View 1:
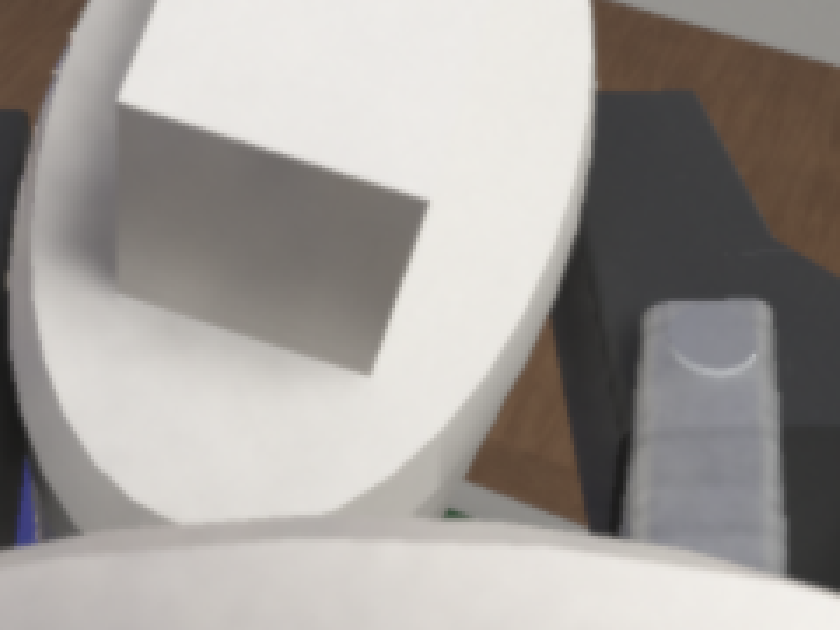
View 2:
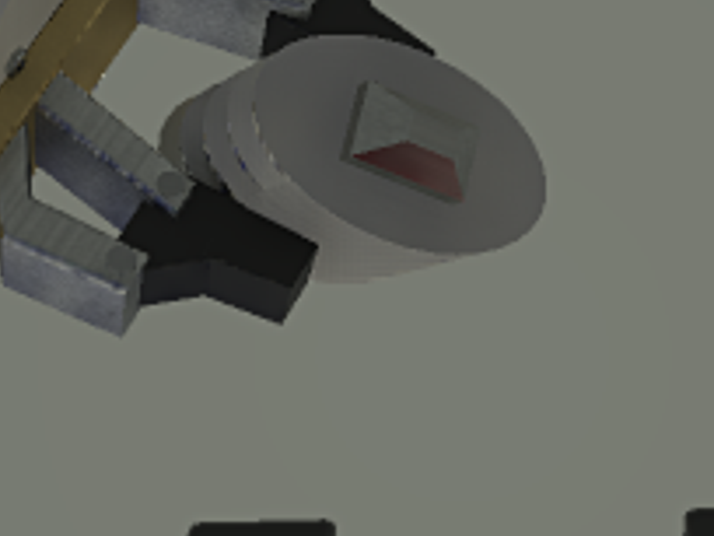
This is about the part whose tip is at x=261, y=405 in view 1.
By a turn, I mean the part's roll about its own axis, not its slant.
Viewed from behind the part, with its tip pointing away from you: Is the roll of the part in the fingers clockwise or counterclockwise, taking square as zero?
Clockwise
